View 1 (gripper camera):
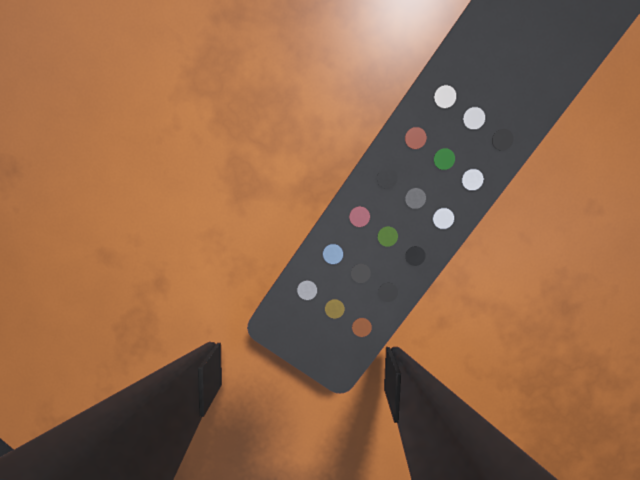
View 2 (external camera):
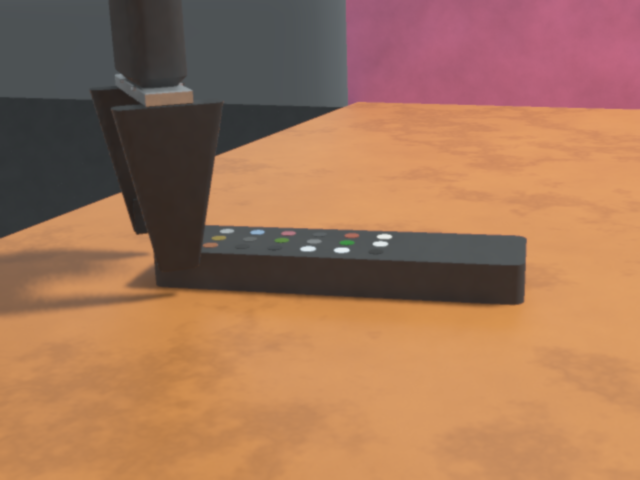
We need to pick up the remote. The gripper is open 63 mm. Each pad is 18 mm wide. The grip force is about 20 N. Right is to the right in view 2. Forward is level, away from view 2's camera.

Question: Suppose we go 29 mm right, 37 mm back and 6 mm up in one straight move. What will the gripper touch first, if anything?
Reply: The remote
